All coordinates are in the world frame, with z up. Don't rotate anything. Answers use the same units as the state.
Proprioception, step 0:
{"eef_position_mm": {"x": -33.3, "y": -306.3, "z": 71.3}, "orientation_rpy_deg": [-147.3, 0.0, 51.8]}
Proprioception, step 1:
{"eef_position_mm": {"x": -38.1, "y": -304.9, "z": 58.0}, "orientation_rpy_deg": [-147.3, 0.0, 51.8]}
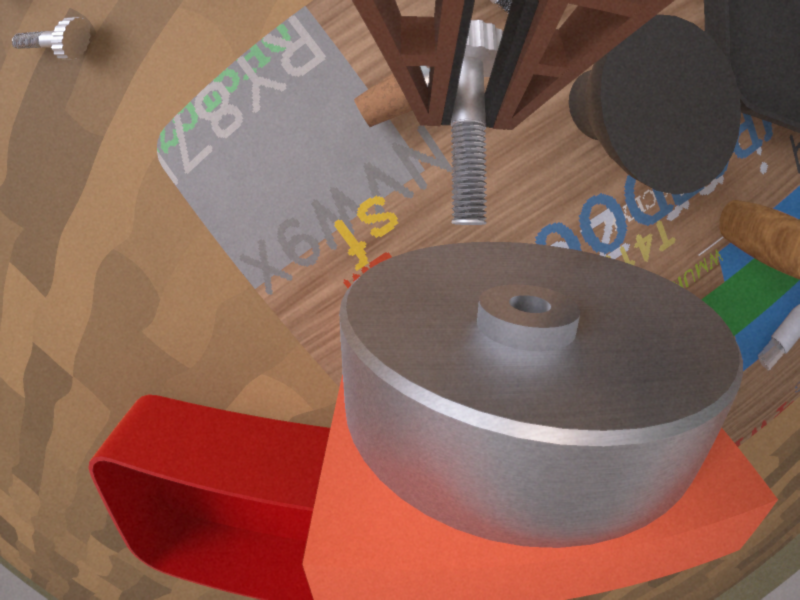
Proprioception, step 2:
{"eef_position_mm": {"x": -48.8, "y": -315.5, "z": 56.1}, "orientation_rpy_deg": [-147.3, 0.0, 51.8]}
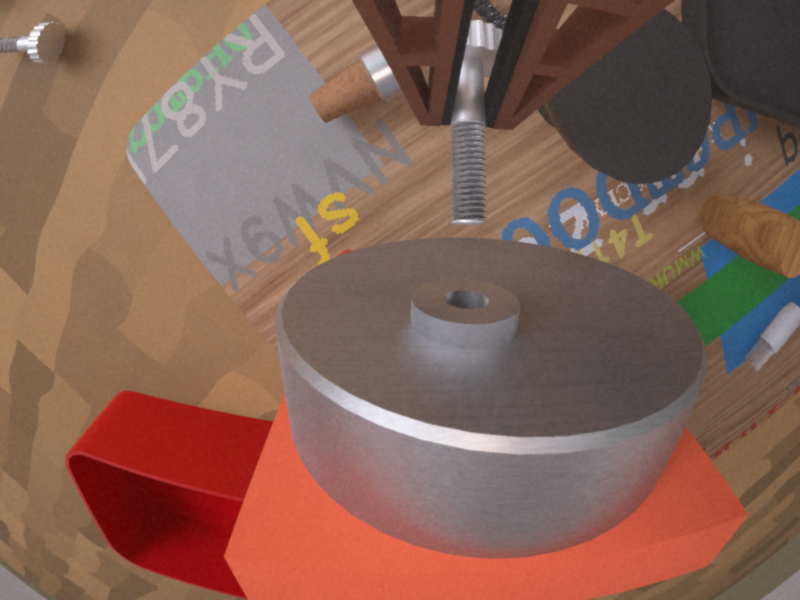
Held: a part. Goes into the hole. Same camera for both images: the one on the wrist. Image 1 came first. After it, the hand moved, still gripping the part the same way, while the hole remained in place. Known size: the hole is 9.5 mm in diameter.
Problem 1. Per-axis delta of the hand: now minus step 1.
{"x": -10.7, "y": -10.6, "z": -1.9}
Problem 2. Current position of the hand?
{"x": -48.8, "y": -315.5, "z": 56.1}
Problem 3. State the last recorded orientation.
[-147.3, 0.0, 51.8]
